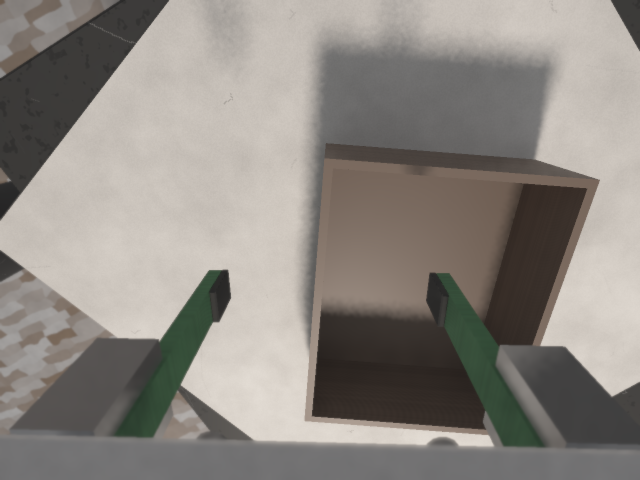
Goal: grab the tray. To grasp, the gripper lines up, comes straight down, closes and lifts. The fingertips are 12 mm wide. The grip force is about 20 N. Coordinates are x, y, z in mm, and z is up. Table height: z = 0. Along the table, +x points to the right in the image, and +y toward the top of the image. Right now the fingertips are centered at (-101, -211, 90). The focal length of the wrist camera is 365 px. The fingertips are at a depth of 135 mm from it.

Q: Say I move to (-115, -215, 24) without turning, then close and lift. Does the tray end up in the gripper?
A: Yes.

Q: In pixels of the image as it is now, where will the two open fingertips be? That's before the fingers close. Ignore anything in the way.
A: (235, 232) and (369, 233)
